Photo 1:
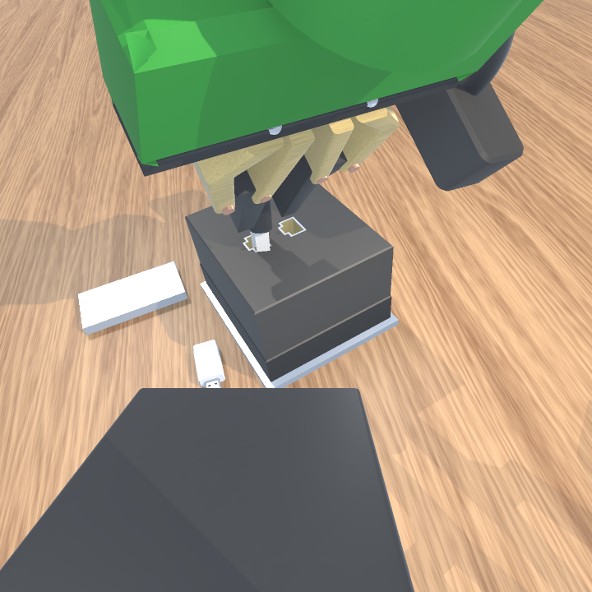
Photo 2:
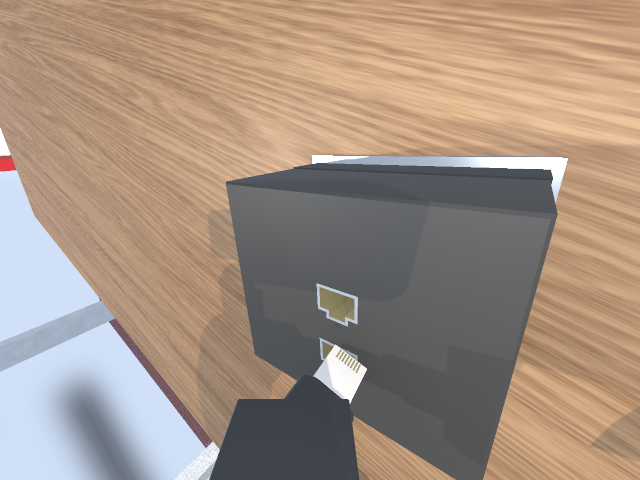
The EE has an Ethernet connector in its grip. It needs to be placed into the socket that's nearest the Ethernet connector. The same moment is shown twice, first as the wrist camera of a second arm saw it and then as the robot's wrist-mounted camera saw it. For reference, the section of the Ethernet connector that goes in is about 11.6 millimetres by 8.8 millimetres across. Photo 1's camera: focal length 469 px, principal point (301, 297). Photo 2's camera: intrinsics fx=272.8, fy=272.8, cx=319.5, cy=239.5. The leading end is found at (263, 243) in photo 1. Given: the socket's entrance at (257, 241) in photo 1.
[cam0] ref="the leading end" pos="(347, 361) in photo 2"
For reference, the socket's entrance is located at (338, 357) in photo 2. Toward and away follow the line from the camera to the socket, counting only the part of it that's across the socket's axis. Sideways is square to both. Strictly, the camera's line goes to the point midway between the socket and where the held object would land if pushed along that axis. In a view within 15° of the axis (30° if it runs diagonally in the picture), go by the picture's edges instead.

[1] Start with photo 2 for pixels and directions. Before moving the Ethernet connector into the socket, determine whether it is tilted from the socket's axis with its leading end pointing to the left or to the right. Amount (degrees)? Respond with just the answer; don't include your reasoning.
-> Left, 6°

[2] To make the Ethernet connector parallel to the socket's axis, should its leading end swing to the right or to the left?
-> Right

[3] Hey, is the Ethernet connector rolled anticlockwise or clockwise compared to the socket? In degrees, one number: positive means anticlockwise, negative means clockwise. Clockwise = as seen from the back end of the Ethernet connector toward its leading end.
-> -25

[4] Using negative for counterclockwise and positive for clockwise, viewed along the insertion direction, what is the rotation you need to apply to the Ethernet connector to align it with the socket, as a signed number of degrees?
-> -25°

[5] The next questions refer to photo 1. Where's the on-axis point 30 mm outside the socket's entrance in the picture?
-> (247, 193)

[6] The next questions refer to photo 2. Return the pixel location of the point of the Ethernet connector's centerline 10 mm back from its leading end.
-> (332, 386)

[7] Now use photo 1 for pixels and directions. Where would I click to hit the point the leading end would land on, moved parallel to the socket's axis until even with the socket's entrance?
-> (263, 245)

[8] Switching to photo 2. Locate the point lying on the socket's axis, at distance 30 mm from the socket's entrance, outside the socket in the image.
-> (271, 435)

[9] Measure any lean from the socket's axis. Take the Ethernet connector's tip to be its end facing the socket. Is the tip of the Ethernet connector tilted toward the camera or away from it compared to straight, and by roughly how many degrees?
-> Away from the camera, 4°

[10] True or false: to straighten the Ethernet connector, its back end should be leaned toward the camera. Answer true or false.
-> false

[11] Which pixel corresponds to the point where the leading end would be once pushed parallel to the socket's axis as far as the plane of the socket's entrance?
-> (349, 359)

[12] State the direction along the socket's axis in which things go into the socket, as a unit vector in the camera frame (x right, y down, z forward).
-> [0.59, -0.32, 0.74]

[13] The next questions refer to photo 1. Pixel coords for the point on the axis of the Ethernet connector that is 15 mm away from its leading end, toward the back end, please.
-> (260, 221)

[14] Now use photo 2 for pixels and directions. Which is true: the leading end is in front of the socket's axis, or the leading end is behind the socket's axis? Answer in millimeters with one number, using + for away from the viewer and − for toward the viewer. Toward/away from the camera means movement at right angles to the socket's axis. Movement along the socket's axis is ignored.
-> -3.2

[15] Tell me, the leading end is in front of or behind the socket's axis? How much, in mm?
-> In front, 3.2 mm

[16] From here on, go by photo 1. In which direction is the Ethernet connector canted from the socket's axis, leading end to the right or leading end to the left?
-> Left
